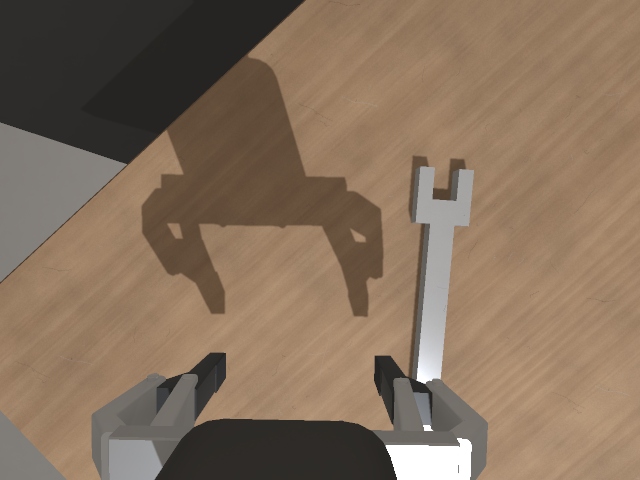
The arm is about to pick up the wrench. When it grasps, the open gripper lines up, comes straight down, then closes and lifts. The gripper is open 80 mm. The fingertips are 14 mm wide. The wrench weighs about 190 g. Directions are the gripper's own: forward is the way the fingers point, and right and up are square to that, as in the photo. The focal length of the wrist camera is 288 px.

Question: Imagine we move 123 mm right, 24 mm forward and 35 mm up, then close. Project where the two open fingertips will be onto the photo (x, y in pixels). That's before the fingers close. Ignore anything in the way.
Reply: (438, 295) and (568, 297)

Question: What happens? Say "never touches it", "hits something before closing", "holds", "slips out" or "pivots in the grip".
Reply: hits something before closing

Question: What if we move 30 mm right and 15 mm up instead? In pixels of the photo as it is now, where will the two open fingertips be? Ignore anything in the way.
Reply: (282, 339) and (431, 342)

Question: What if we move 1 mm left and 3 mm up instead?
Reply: (224, 360) and (373, 363)

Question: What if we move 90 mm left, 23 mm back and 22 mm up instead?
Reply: (12, 338) and (186, 341)

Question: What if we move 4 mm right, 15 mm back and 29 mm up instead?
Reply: (224, 321) and (389, 324)

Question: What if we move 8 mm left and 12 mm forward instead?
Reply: (218, 355) and (356, 357)

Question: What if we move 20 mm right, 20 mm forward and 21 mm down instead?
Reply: (269, 383) and (400, 385)

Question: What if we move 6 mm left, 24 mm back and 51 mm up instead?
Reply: (195, 279) and (373, 282)

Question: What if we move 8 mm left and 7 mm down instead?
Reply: (212, 378) and (360, 381)
